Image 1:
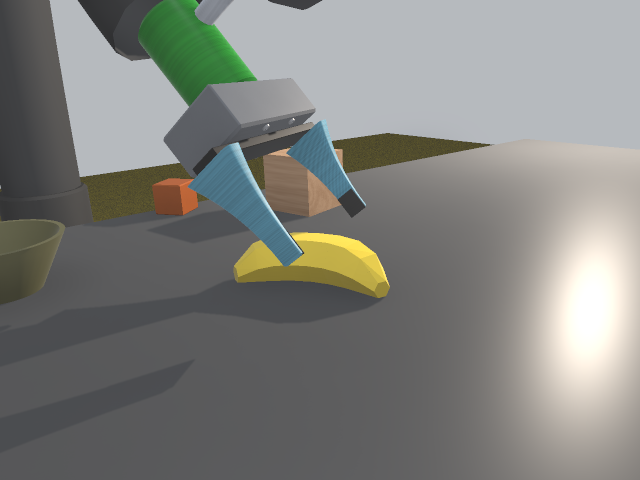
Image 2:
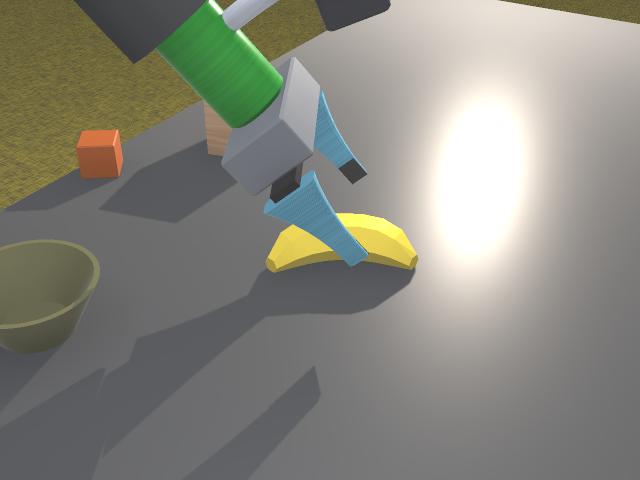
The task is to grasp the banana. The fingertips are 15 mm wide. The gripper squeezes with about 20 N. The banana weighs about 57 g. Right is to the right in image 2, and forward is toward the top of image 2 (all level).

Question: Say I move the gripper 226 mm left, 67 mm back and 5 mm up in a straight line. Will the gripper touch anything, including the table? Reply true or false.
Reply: true
